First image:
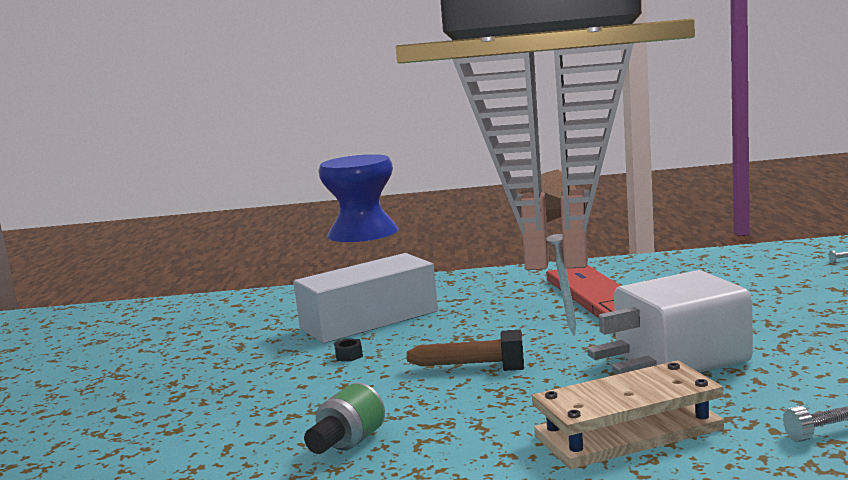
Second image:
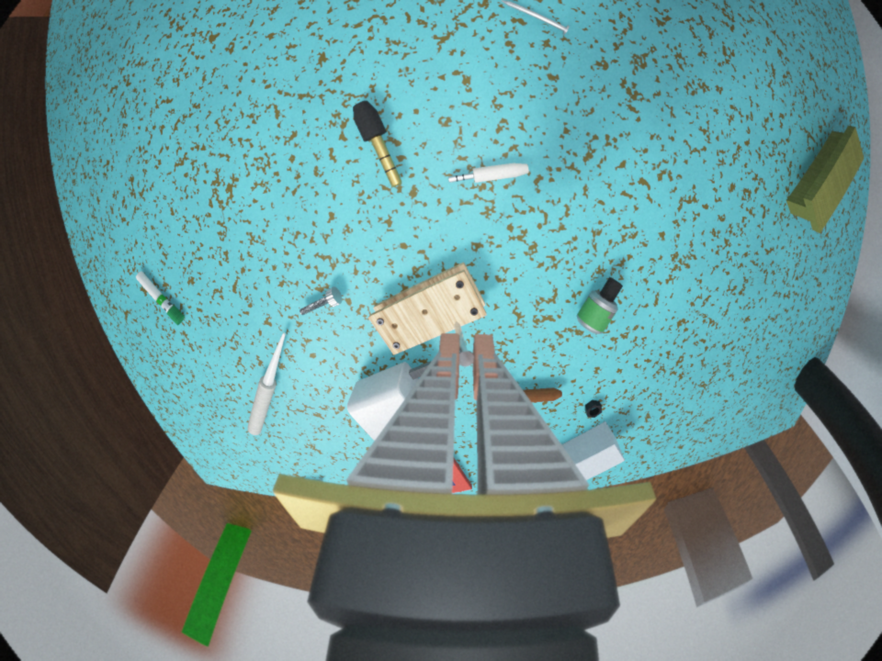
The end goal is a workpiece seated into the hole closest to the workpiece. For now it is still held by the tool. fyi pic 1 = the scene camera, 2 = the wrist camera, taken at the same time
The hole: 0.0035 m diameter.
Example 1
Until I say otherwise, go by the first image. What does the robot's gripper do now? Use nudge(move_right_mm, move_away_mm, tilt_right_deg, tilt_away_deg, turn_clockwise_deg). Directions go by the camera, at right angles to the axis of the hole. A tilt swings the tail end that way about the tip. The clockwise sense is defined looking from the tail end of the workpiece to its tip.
nudge(-0.2, -0.8, 7, 6, 0)
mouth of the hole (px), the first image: (577, 405)
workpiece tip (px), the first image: (574, 336)
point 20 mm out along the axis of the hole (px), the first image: (574, 354)
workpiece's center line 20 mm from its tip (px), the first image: (564, 285)
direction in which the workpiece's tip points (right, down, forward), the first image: [0.22, 0.92, 0.33]
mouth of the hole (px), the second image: (457, 297)
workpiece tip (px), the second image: (456, 321)
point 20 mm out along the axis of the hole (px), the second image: (456, 313)
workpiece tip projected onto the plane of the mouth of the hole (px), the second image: (456, 299)
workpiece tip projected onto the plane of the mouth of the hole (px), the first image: (578, 404)
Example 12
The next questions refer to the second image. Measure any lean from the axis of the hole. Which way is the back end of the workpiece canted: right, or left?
It's canted right.
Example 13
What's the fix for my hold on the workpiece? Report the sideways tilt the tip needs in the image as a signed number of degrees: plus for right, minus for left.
6.3°
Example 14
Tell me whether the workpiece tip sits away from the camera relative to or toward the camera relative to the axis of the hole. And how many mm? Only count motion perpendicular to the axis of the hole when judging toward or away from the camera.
1 mm away
